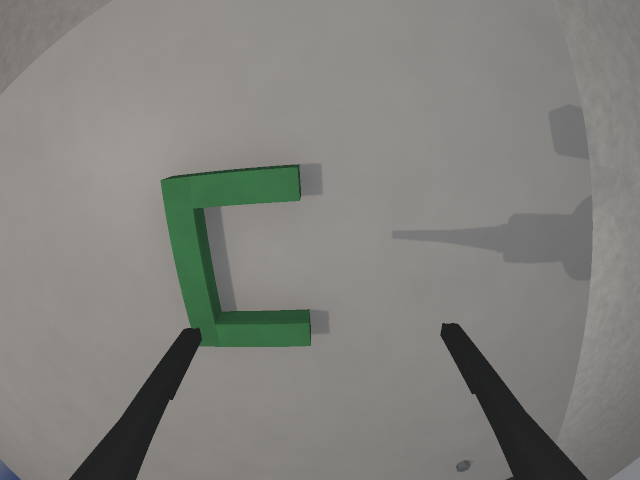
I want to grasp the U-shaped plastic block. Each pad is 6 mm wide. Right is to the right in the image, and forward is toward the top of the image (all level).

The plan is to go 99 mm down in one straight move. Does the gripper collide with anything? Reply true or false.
false
